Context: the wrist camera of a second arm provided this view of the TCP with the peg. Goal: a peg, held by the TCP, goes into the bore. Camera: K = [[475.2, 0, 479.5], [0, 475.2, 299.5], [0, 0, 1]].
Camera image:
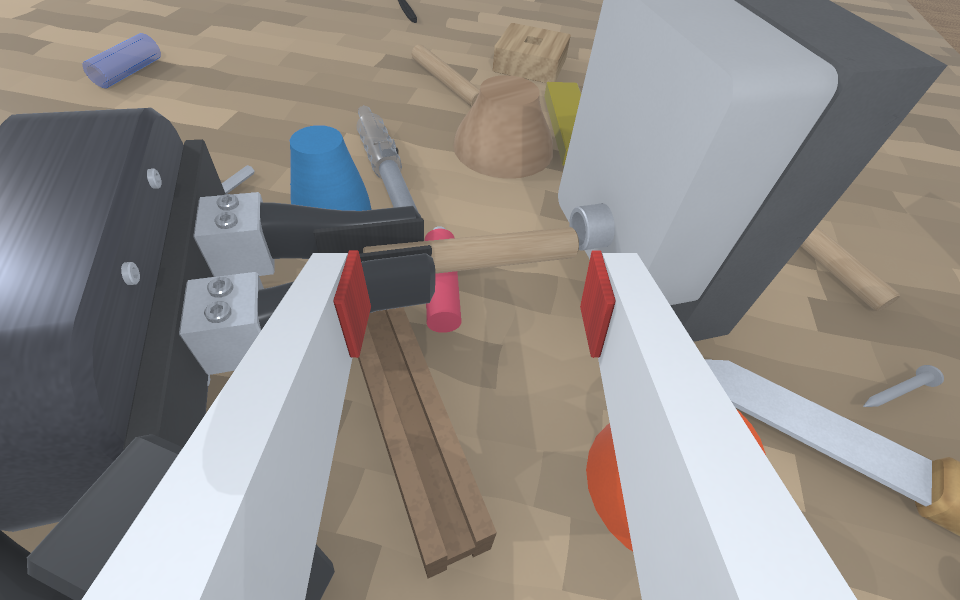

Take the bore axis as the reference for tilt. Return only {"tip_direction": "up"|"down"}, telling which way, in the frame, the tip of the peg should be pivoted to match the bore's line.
{"tip_direction": "up"}
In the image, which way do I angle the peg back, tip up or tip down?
Tip up
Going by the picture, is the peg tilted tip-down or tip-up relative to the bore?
tip-down
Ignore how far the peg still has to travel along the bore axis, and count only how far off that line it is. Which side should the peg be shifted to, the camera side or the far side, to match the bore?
The camera side, 4 mm.
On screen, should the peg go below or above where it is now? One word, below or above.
above
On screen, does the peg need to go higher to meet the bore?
Yes
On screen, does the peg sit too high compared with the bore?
No
